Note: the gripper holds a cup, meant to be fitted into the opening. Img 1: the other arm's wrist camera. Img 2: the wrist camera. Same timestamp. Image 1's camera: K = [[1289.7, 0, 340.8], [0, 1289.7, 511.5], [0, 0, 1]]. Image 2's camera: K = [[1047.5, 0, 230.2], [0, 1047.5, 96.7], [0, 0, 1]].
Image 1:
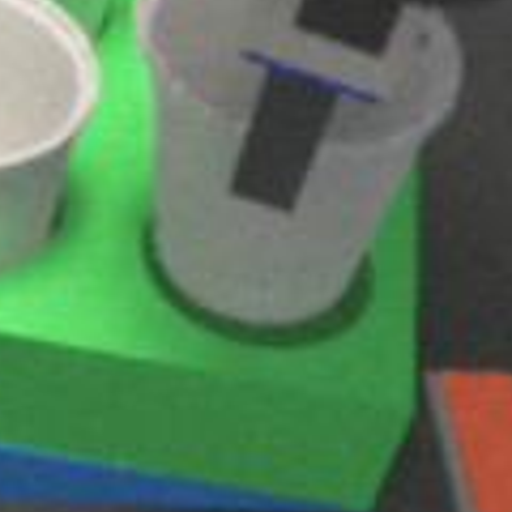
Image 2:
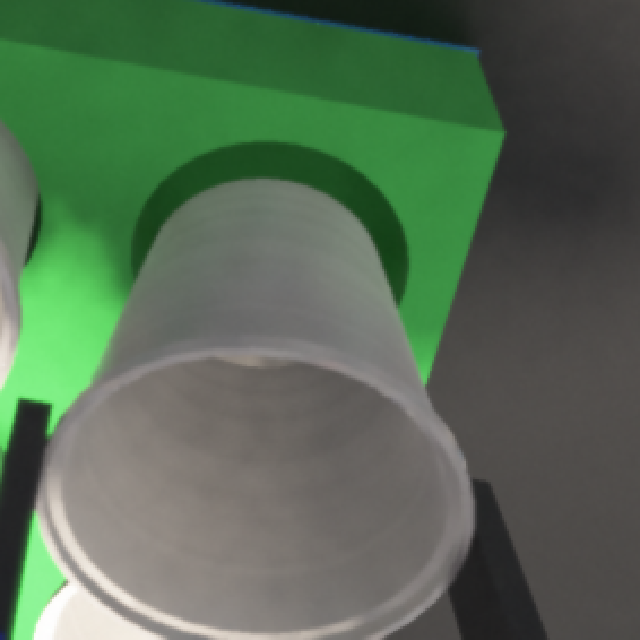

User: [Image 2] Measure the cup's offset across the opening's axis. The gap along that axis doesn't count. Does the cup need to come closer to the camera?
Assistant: Yes.

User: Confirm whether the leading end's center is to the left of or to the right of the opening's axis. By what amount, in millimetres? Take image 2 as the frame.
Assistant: 1 mm left

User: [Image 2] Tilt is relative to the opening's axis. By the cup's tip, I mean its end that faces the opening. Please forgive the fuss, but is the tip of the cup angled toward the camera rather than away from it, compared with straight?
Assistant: Yes

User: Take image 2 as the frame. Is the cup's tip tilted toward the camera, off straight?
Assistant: Yes.

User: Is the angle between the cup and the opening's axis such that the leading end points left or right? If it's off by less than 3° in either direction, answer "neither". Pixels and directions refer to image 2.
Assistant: neither
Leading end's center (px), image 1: (255, 247)
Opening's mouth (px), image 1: (259, 258)
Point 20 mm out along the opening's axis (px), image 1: (282, 172)
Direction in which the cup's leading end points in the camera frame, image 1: [-0.21, 0.54, 0.81]
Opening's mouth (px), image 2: (268, 265)
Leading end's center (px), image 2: (263, 278)
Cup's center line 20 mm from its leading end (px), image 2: (259, 368)
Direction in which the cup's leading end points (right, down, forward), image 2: [0.06, -0.45, 0.89]
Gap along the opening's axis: 2 mm
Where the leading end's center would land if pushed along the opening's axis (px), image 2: (264, 271)
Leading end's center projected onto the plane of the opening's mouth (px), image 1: (253, 255)
